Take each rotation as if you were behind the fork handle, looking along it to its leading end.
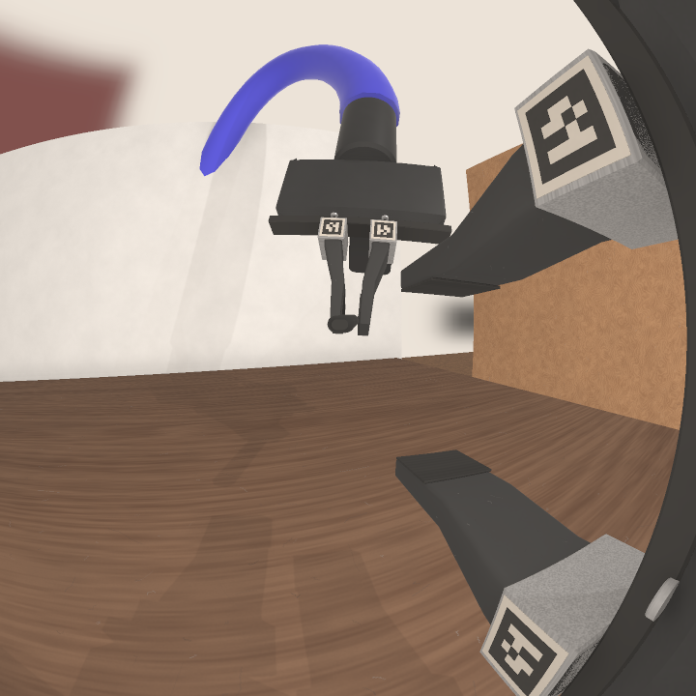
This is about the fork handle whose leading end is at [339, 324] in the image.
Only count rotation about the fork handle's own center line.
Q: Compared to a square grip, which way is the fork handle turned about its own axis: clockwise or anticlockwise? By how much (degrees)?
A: 5 deg clockwise
